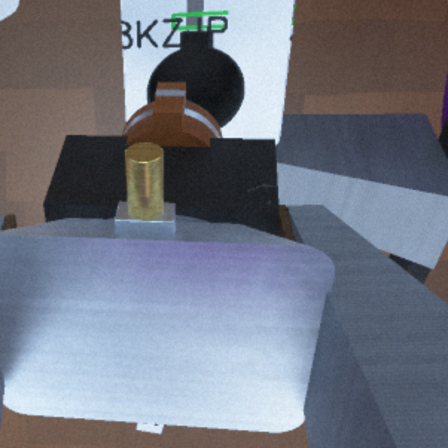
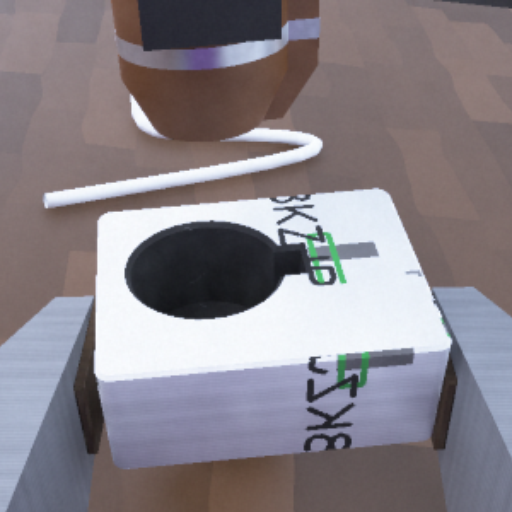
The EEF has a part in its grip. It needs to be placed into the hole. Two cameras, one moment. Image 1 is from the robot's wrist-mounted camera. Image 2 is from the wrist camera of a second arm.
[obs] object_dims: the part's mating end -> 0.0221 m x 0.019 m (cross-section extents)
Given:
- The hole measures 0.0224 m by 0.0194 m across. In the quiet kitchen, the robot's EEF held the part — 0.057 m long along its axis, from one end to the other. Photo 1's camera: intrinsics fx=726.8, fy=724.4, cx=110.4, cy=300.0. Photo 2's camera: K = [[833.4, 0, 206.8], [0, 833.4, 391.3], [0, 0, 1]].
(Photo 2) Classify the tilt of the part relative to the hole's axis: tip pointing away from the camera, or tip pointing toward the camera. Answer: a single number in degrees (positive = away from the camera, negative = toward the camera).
-7
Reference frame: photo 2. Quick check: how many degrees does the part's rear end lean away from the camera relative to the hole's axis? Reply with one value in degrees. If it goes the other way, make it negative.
7
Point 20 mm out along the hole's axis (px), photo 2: (195, 121)
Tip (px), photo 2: (207, 119)
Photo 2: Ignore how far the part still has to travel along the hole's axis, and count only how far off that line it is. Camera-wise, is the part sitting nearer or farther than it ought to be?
farther
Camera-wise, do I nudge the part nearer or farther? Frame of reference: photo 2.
nearer
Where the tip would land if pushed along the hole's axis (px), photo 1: (170, 86)
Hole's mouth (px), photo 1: (195, 93)
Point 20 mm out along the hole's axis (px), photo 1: (202, 142)
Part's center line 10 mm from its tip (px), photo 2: (201, 30)
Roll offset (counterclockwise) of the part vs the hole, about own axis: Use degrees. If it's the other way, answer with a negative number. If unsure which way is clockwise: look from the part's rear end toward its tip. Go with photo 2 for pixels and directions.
0
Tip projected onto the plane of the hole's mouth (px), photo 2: (214, 241)
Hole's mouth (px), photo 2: (205, 266)
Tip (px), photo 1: (174, 128)
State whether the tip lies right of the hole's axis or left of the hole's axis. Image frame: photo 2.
Right
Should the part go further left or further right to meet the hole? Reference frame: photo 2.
left
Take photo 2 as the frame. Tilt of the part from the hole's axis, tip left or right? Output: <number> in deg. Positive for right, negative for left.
1
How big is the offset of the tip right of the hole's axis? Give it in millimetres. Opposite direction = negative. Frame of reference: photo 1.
-5.1
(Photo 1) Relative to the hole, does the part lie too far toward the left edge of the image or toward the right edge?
It lies too far toward the left edge.
